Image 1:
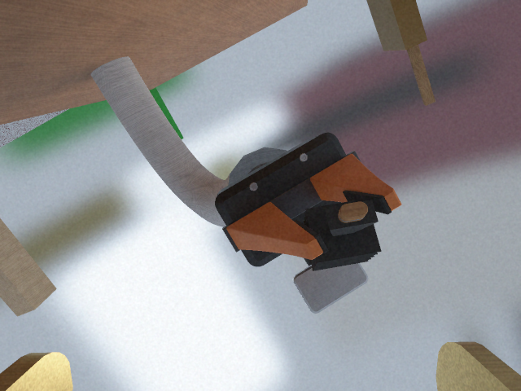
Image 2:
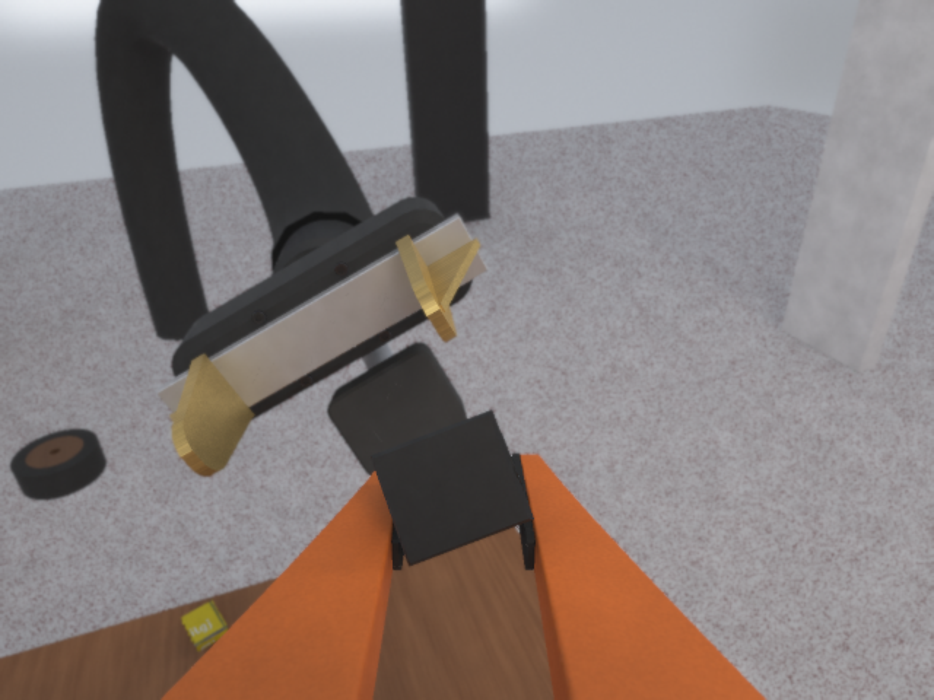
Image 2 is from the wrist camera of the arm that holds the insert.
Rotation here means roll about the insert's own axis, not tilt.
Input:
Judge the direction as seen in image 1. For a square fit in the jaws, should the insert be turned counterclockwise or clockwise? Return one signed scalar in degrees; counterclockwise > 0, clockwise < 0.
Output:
20.6
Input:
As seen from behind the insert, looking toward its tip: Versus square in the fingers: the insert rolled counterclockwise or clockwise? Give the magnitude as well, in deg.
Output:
20.6° counterclockwise
